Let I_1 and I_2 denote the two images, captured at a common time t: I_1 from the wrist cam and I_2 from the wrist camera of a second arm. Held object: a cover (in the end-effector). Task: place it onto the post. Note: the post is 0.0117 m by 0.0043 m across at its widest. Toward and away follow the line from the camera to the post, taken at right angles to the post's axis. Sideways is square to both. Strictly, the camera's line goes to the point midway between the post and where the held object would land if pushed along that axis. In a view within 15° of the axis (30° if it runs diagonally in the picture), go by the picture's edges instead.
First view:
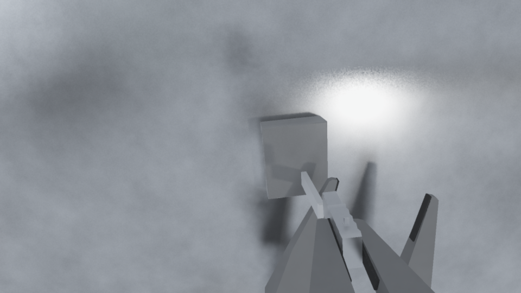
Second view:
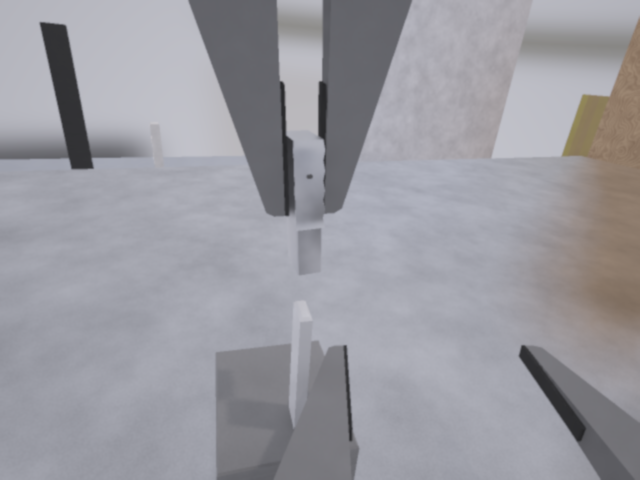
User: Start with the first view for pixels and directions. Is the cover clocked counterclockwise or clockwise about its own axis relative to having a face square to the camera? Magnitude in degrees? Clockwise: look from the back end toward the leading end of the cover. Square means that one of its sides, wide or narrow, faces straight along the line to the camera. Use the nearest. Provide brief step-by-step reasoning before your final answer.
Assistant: Across its leading end, its midline runs from [322, 203] to [336, 202]
Square to the camera, that would run from [323, 205] to [336, 200]
So it's rolled about 18° clockwise
Answer: clockwise, 18°
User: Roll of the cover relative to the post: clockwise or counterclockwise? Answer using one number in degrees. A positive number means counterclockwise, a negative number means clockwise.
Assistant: 2
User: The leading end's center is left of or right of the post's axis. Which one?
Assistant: right
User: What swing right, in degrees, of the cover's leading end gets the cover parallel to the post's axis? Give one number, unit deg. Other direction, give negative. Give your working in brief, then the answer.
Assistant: Leading end at [329, 203]
30 mm back along its center line: [343, 233]
If it were straight, that would be at [347, 233]
The difference has a component of 3.9 px left
At about 1.99 px/mm, that's 3.9 / 1.99 = 2.0 mm
Its back end leans asin(2.0 / 30) = 4° that way, so its leading end points right
Answer: -4
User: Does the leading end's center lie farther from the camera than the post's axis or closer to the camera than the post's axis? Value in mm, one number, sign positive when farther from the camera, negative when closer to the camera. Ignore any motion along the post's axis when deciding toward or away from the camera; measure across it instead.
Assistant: -10.0
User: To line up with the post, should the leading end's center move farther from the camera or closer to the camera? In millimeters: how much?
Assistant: farther, 10.0 mm
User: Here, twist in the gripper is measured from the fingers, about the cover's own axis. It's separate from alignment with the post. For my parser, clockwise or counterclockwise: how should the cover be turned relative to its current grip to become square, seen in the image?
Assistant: clockwise
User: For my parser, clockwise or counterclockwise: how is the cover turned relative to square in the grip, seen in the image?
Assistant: counterclockwise
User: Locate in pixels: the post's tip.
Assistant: [321, 211]
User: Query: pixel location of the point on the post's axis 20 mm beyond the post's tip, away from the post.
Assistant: [330, 229]
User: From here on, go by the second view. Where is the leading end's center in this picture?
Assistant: [304, 263]
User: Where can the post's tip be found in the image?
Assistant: [303, 308]
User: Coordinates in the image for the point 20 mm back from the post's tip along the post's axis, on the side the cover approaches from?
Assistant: [306, 256]
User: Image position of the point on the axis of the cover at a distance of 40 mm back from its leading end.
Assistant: [301, 150]
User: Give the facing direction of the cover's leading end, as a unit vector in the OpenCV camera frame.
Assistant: [-0.01, 0.89, 0.45]
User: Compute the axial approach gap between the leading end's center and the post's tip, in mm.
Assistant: 10.7 mm
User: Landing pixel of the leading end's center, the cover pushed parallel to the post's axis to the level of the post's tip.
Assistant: [302, 289]
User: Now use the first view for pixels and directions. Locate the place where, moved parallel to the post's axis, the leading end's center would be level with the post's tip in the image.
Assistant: [324, 194]
